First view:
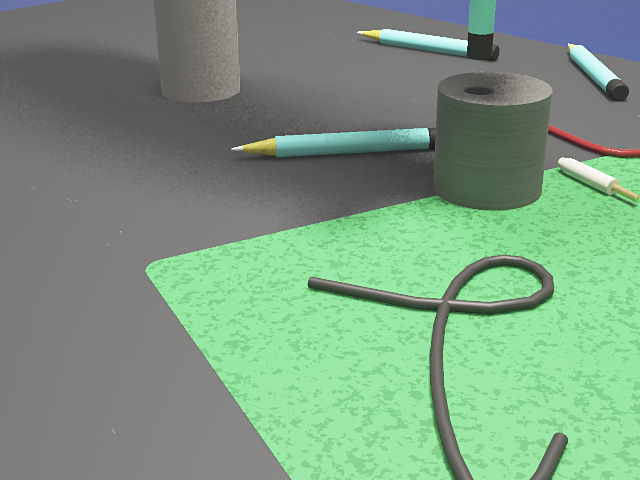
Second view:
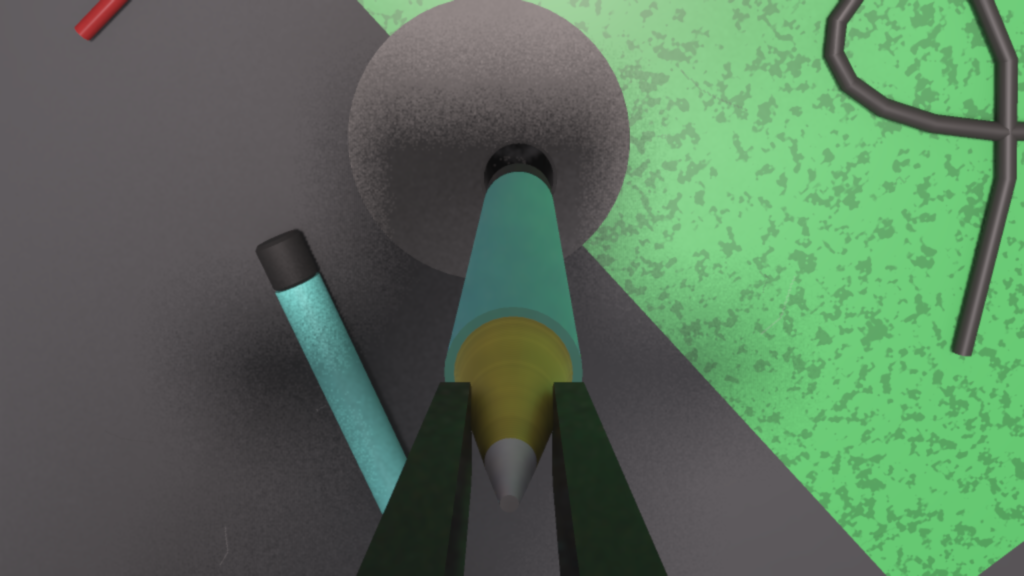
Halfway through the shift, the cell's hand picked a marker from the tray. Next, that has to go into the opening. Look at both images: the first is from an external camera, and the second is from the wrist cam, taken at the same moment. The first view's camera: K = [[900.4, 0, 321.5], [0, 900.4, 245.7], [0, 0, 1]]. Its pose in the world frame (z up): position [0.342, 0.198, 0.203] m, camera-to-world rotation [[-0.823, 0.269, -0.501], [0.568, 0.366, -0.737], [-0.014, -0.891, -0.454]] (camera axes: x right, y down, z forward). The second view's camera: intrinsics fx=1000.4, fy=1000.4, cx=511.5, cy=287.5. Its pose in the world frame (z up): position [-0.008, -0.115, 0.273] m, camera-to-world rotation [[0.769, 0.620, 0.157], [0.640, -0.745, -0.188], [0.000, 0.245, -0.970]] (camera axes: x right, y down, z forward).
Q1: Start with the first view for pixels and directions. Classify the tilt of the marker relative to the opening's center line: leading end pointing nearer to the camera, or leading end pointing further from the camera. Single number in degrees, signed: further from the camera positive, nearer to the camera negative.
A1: -1
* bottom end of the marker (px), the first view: (479, 57)
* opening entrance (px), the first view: (478, 90)
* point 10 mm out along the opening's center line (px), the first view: (479, 71)
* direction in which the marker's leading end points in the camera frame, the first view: [0.01, 0.90, 0.44]
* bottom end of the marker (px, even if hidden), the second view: (518, 195)
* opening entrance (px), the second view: (518, 178)
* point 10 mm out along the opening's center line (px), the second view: (519, 185)
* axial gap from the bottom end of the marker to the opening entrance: 17 mm
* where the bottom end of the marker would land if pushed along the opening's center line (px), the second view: (518, 182)
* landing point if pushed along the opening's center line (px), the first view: (477, 89)
